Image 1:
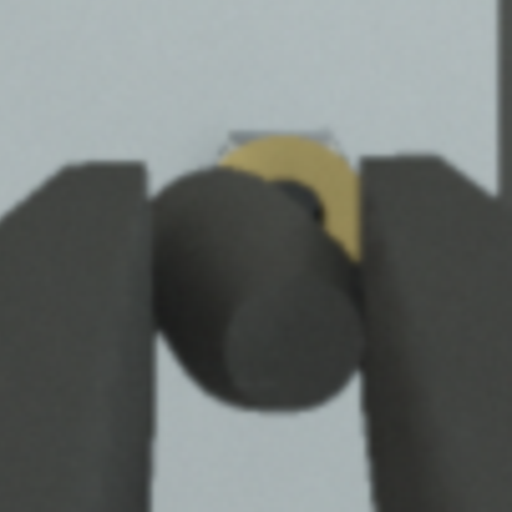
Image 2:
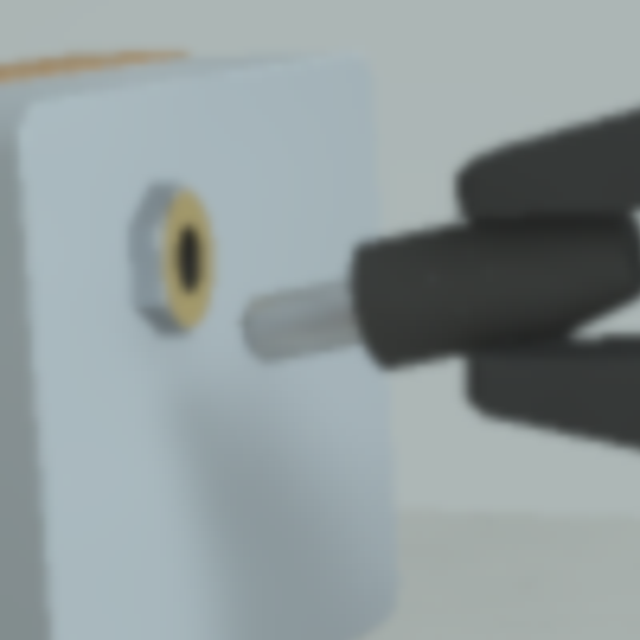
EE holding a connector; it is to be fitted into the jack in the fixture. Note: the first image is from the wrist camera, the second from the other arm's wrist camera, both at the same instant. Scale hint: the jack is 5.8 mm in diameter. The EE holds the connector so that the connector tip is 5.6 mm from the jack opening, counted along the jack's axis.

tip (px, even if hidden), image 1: [188, 222]
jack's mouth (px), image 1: [283, 221]
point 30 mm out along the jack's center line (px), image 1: [292, 330]
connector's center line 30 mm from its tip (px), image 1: [282, 330]
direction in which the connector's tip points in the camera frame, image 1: [-0.20, -0.19, 0.96]
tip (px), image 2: [251, 332]
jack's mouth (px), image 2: [189, 259]
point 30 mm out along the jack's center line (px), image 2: [540, 253]
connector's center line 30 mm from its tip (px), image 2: [597, 261]
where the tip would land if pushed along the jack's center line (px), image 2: [188, 333]
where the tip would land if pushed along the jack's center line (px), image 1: [190, 205]

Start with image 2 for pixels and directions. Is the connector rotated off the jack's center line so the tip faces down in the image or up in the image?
down

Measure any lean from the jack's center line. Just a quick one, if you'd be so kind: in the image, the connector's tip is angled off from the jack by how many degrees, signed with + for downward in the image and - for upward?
+10°

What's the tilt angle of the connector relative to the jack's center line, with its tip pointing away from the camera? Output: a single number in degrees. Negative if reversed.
1

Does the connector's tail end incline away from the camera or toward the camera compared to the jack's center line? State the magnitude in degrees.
toward, 1 degree

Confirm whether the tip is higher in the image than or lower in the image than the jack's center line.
lower

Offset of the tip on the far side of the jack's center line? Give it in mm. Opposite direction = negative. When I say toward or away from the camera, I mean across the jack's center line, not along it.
-0.5
